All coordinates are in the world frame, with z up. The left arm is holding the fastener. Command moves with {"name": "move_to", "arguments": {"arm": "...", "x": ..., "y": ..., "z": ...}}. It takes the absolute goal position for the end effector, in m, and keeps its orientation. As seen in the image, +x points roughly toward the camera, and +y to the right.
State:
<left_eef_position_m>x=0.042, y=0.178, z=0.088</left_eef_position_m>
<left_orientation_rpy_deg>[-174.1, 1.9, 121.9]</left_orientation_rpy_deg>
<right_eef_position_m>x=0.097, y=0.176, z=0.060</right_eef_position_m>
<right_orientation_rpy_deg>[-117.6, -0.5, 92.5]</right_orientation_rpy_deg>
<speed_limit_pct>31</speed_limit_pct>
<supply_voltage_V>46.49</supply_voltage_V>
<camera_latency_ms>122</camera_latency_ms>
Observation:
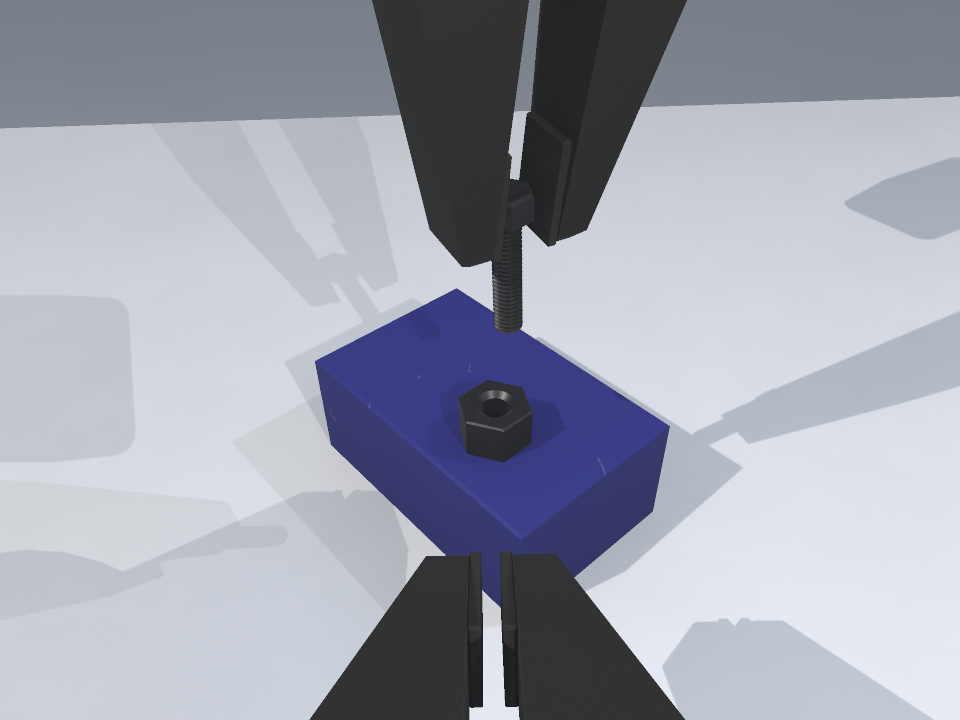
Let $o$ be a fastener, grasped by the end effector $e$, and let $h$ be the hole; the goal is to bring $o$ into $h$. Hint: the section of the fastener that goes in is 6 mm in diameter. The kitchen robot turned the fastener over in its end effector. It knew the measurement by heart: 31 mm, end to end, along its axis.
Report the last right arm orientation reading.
[-117.6, -0.5, 92.5]
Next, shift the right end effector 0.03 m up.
{"name": "move_to", "arguments": {"arm": "right", "x": 0.097, "y": 0.176, "z": 0.090}}
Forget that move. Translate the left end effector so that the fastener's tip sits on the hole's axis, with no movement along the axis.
{"name": "move_to", "arguments": {"arm": "left", "x": 0.039, "y": 0.175, "z": 0.088}}
